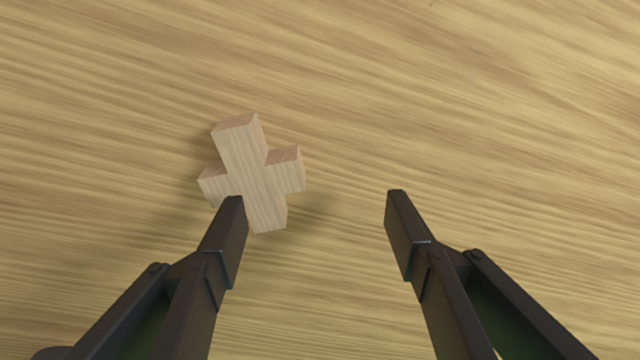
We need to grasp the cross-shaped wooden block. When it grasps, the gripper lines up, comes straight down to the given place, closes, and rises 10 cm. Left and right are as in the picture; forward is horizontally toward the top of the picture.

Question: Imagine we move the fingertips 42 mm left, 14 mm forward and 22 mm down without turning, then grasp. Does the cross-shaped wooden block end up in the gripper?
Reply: Yes

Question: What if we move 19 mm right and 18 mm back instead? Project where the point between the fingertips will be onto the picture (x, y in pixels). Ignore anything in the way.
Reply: (347, 233)

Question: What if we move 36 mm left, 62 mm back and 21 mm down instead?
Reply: (267, 261)

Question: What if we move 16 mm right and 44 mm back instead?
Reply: (340, 264)
